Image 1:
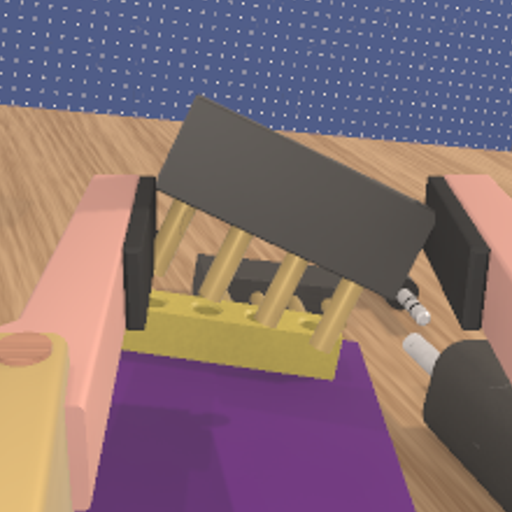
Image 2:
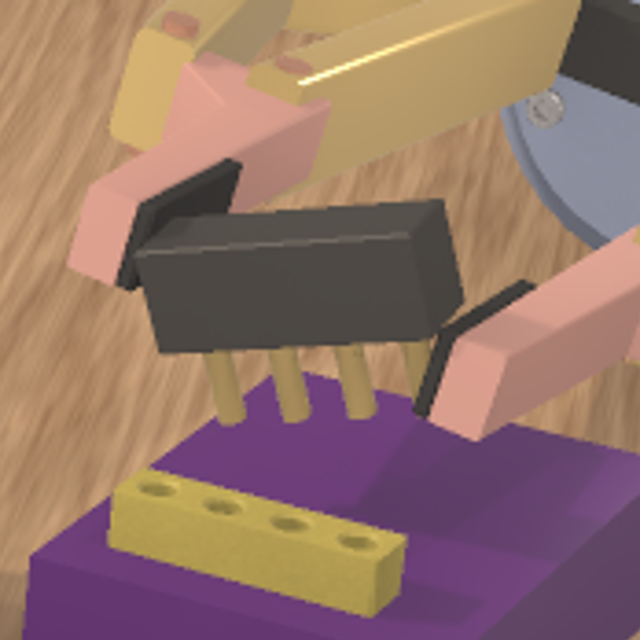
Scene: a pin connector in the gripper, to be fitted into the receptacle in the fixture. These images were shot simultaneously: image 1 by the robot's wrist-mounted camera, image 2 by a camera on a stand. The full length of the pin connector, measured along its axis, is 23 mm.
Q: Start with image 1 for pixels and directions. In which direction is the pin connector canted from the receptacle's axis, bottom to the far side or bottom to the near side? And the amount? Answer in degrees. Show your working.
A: If it were straight, the pin connector would be seen about 67° from end-on
It's seen about 78° from end-on
Its tail end leans 78 - 67 = 11° to the far side, so its bottom points to the near side
Final answer: near side, 11 degrees

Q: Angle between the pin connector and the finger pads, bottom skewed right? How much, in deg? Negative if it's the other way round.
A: -26

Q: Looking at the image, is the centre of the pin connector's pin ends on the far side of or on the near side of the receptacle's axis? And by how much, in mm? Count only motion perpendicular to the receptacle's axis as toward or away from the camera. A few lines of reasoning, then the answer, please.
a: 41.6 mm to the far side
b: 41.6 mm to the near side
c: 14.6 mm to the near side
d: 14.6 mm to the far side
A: Image 1: bottom at (237, 309), receptacle at (233, 312)
Image 2: bottom at (330, 414), receptacle at (258, 513)
Let g be the gap along the axis, d the offset away from image 1's camera, and s the offset to the right in image 1
s ≈ 0.5 mm
In image 1 it looks 0.4 mm out along the axis: 0.92 g + 0.39 d = 0.4
In image 2 it looks 11.4 mm out along the axis: 0.91 g - 0.36 d + 0.19 s = 11.4
Solving: g = 6.6 mm, d = -14.6 mm
Final answer: c

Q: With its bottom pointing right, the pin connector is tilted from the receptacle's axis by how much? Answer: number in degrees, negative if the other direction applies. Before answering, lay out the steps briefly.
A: Bottom at (237, 309)
20 mm back along its center line: (306, 171)
If it were straight, that would be at (264, 161)
The difference has a component of 43.9 px right
At about 8.04 px/mm, that's 43.9 / 8.04 = 5.5 mm
Its tail end leans asin(5.5 / 20) = 16° that way, so its bottom points left
Final answer: -16

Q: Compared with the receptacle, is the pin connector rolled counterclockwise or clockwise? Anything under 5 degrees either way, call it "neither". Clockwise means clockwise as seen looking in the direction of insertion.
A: neither
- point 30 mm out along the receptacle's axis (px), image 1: (269, 112)
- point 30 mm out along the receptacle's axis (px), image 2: (290, 252)
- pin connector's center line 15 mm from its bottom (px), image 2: (301, 290)
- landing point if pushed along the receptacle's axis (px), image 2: (323, 470)
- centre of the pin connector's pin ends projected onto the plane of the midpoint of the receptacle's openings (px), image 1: (228, 355)
